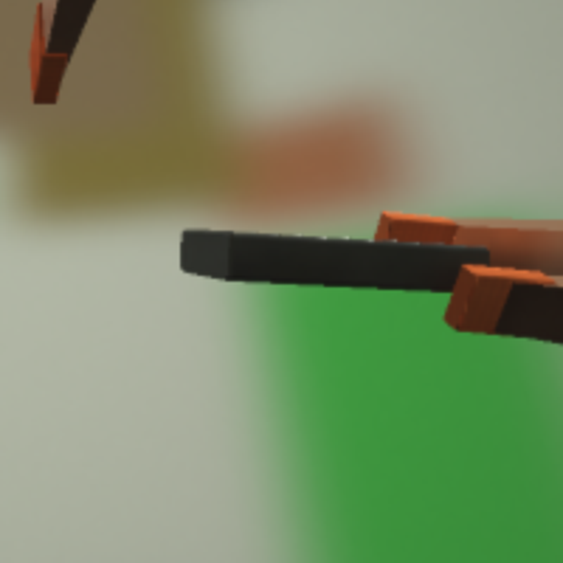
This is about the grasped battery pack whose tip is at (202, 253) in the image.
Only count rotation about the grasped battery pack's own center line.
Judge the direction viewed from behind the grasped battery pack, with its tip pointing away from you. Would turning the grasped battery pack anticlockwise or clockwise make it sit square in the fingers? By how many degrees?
anticlockwise, 22°
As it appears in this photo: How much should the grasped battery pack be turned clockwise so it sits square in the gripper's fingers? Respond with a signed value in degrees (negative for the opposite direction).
22
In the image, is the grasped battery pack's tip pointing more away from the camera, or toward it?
toward
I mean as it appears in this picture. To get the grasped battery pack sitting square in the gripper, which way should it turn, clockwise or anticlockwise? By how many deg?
clockwise, 22°
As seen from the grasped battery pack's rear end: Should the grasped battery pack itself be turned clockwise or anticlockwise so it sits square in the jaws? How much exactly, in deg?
anticlockwise, 22°
